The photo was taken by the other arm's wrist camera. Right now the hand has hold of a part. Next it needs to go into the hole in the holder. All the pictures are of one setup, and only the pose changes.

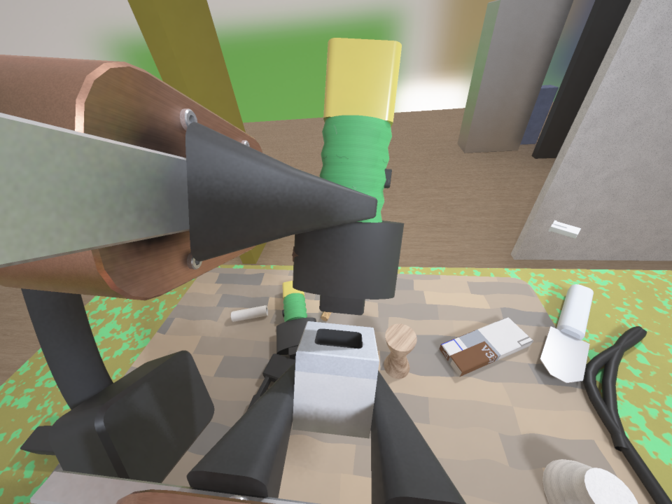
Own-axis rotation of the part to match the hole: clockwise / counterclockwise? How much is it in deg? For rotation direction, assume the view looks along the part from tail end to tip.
0°

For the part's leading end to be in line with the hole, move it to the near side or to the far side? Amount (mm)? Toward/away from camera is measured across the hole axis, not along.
0.0 mm

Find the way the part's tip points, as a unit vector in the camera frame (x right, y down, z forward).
[-0.08, 0.97, 0.21]

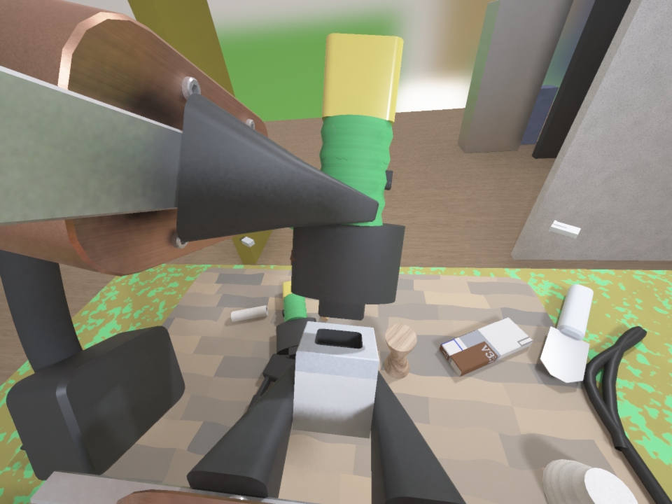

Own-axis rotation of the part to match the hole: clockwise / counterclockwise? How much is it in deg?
0°

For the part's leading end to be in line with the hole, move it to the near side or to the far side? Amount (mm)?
2.2 mm to the far side

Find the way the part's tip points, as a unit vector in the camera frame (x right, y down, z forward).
[-0.07, 0.97, 0.22]

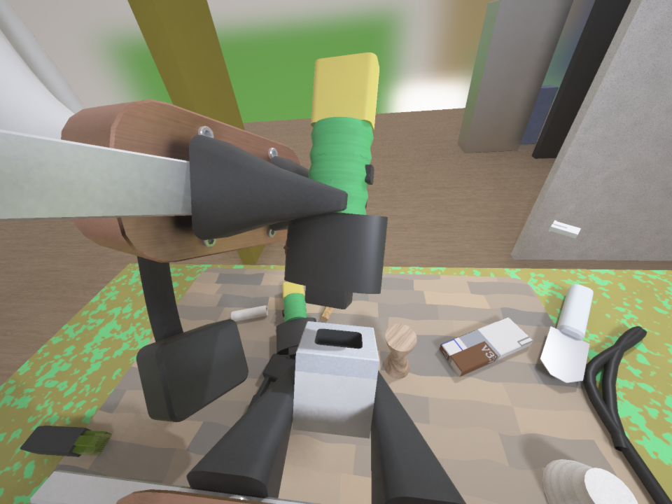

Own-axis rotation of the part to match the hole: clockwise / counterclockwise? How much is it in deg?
15° counterclockwise

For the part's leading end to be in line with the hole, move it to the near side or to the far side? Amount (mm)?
0.5 mm to the near side

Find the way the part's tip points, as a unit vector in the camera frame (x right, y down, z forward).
[-0.08, 0.99, 0.08]

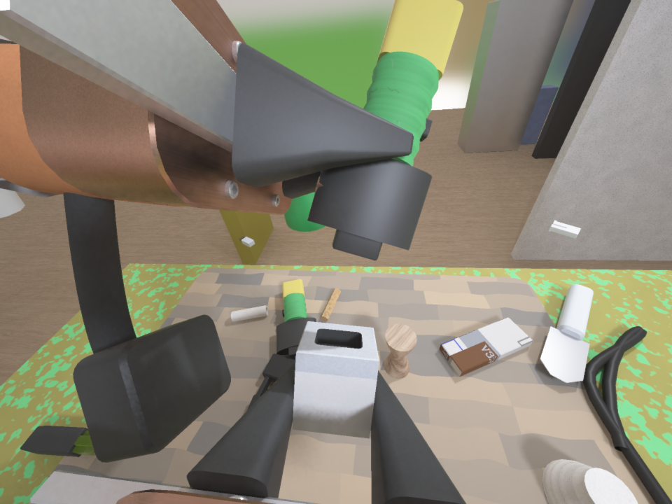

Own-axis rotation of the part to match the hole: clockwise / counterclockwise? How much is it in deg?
5° clockwise

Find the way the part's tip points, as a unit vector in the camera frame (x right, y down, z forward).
[-0.28, 0.96, 0.09]

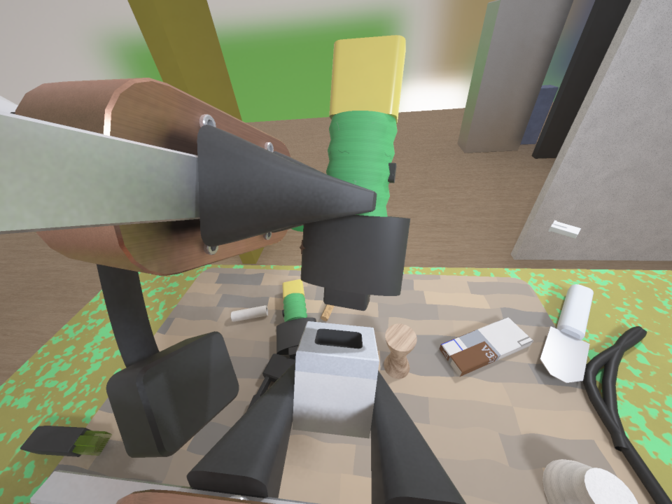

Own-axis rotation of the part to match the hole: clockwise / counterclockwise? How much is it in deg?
12° counterclockwise

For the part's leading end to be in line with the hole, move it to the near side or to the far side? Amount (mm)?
0.8 mm to the near side

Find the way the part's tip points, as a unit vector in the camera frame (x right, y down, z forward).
[-0.08, 0.98, 0.19]

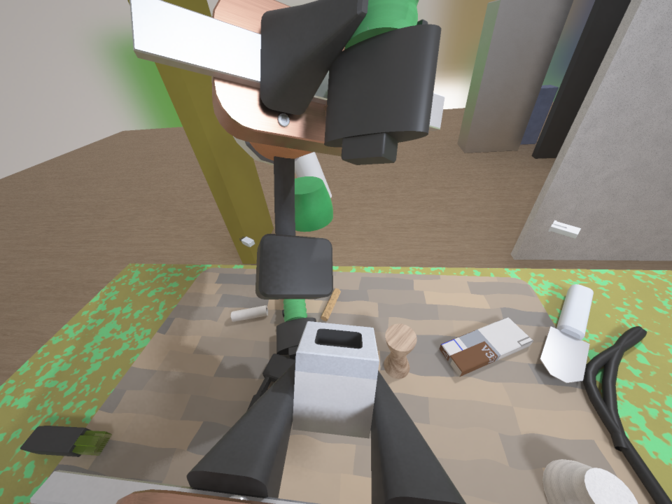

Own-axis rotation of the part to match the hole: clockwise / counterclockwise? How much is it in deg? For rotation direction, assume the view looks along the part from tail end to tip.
34° counterclockwise

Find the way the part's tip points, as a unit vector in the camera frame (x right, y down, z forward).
[-0.08, 0.99, 0.15]

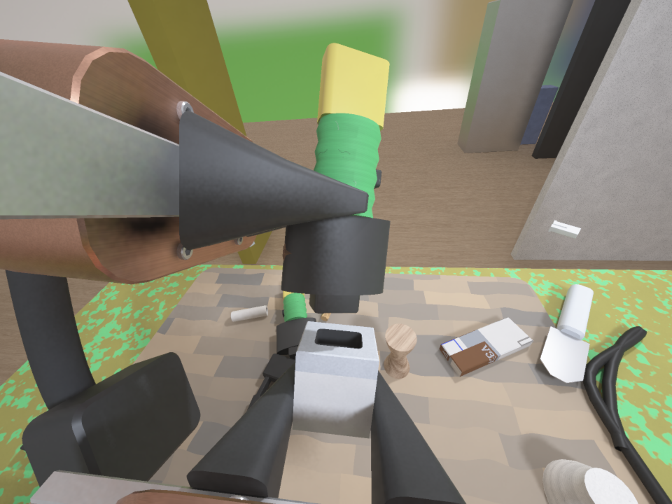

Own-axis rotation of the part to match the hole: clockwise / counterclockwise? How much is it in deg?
20° clockwise

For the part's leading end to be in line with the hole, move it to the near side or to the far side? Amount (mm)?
3.9 mm to the far side

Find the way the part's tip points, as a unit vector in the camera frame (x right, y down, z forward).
[-0.09, 0.99, 0.07]

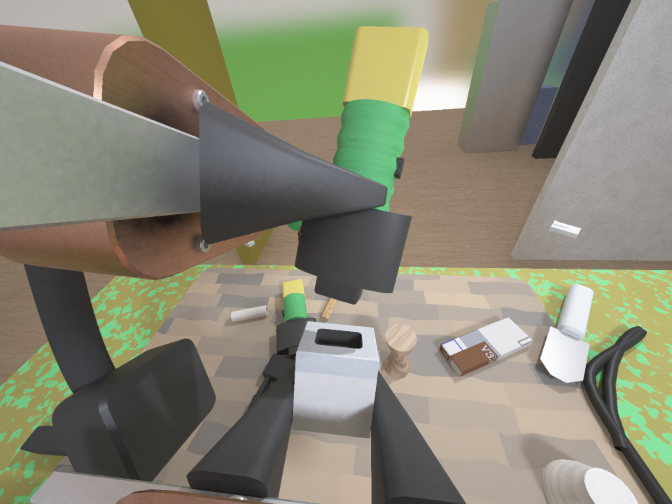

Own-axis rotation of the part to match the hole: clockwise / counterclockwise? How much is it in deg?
13° counterclockwise

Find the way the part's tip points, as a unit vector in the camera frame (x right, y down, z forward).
[-0.19, 0.96, 0.19]
